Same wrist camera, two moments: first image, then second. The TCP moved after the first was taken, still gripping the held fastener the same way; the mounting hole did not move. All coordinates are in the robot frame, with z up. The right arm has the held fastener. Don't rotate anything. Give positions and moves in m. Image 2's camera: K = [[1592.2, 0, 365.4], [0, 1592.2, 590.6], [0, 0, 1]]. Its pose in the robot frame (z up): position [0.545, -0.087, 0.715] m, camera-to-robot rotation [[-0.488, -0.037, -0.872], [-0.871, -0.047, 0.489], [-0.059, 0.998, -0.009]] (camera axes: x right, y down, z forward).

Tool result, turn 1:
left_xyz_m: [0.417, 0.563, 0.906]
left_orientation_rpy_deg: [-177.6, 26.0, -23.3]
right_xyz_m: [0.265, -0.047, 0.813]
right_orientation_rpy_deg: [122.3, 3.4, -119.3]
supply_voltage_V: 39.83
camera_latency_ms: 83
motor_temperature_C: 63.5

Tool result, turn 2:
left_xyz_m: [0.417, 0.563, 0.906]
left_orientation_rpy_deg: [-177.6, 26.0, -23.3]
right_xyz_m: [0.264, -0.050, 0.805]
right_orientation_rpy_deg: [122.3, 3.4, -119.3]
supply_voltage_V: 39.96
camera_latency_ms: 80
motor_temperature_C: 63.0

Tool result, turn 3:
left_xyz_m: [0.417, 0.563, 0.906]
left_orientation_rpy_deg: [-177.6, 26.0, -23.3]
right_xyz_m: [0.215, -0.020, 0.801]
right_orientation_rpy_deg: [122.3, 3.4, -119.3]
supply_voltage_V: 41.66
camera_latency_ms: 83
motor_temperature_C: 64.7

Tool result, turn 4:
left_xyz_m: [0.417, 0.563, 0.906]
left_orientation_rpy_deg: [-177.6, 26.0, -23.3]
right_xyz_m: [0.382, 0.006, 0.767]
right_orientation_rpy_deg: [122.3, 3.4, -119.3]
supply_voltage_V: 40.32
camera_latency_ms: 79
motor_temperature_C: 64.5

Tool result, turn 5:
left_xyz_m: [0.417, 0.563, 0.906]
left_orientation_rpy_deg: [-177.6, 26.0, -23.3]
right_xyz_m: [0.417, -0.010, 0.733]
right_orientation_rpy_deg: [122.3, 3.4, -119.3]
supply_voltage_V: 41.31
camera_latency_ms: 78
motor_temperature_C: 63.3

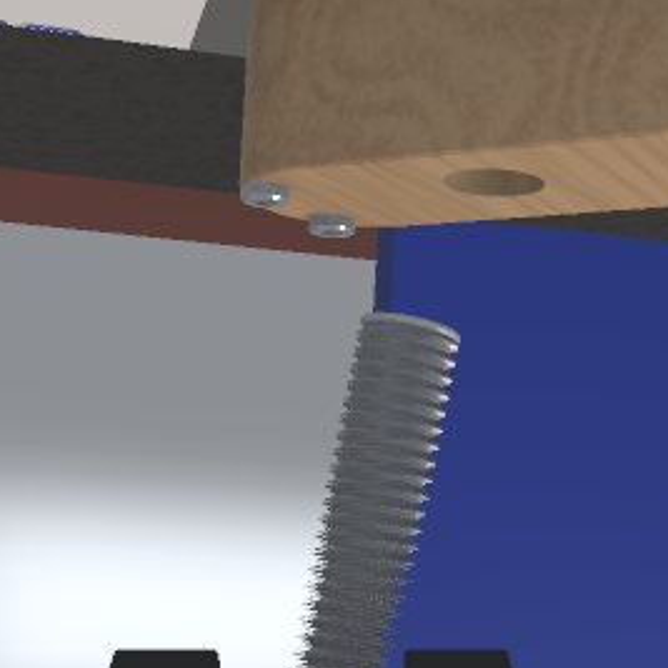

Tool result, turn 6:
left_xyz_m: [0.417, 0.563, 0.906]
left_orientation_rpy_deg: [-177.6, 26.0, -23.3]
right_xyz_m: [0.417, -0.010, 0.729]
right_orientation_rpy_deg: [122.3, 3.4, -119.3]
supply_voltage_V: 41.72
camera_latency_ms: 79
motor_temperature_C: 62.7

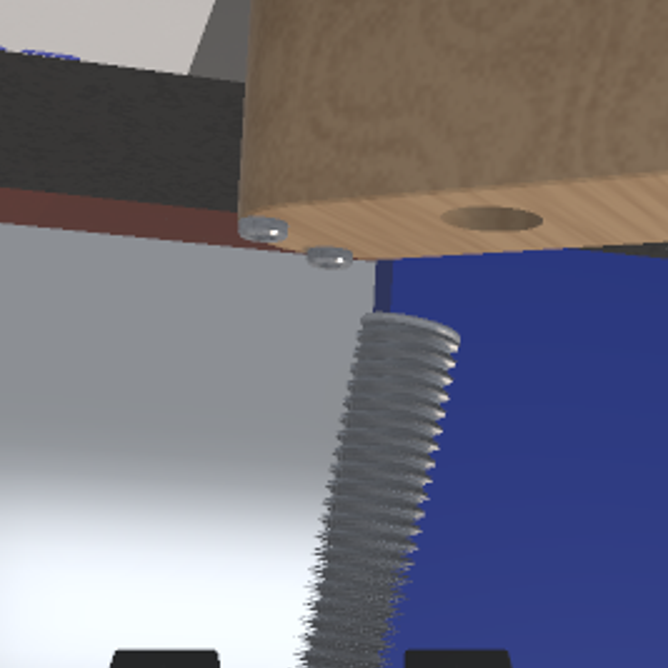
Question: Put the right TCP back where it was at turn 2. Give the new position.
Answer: [0.264, -0.050, 0.805]

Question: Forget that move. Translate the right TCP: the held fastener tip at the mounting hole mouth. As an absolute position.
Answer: [0.398, -0.009, 0.714]

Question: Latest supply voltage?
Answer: 41.72 V
